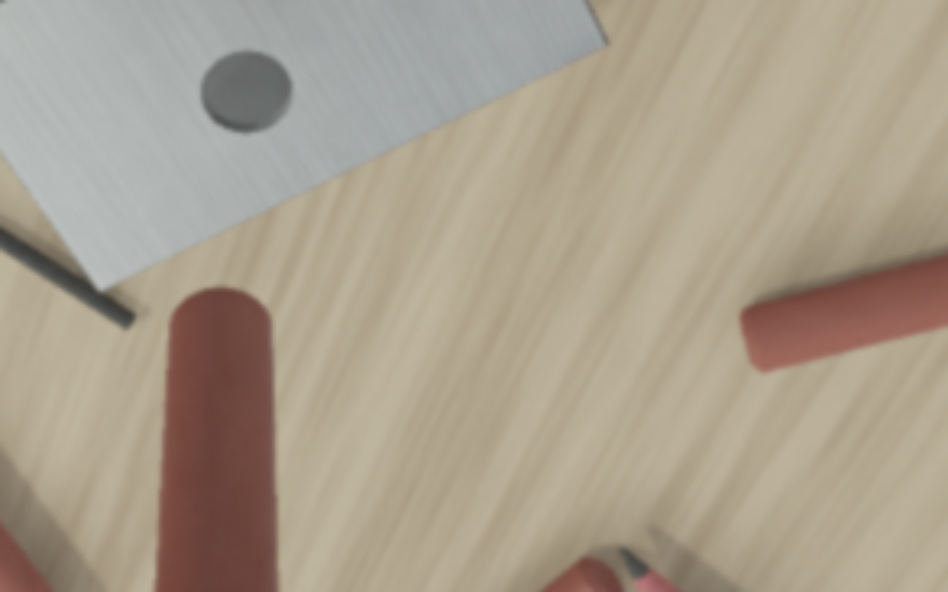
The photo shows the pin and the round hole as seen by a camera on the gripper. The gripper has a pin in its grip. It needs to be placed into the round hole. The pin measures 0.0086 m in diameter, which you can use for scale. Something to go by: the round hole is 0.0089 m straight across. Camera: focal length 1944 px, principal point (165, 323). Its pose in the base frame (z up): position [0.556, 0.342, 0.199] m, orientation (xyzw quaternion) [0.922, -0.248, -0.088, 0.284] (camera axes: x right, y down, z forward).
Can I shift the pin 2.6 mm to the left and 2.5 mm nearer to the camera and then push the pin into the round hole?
No. That move goes the wrong way. Move the pin 2.6 mm to the right and 2.5 mm nearer to the camera. Then slide it straight in.
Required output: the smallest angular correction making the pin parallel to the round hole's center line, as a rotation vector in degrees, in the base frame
[0, 1, 0]
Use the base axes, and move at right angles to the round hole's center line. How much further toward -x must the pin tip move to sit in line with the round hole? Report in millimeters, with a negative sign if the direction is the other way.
-3.4
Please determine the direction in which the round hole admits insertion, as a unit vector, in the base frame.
[0.00, 0.00, -1.00]
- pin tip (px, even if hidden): (220, 323)
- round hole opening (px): (246, 92)
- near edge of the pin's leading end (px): (220, 289)
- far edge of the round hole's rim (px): (247, 133)
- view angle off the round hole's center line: 28 degrees
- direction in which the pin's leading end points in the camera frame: [0.03, -0.58, 0.82]
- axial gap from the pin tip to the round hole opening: 35.2 mm
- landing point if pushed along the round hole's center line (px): (220, 115)
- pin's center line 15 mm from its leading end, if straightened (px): (221, 436)
